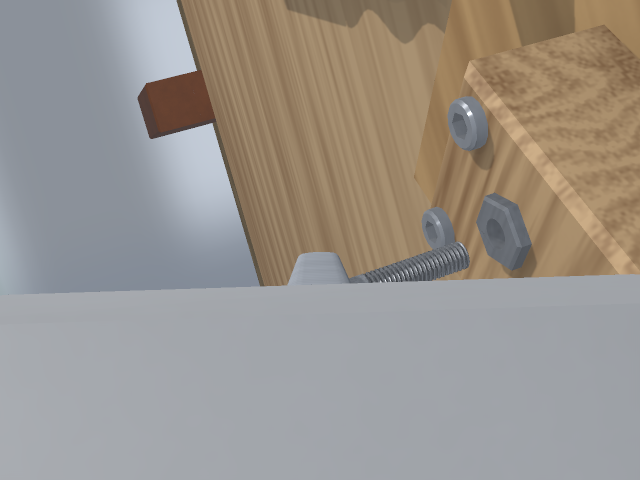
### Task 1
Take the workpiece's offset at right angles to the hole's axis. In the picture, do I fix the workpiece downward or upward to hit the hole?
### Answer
Fix it upward in the picture.
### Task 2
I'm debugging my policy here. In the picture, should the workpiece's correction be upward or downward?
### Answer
Upward
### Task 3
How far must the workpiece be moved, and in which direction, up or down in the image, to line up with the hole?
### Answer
1.1 mm up
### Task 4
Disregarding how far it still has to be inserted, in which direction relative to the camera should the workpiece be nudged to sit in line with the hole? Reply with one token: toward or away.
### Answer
toward
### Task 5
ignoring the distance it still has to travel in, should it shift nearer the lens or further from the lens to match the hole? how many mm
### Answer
nearer the lens, 3.6 mm
